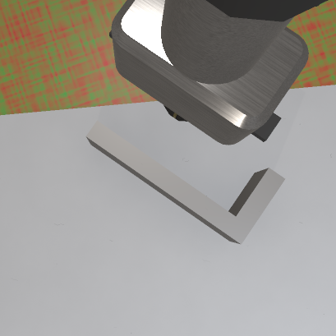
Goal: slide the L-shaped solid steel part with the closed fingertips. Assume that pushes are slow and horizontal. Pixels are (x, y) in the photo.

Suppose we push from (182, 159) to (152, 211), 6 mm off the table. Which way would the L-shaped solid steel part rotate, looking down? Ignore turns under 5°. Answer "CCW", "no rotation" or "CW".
CCW
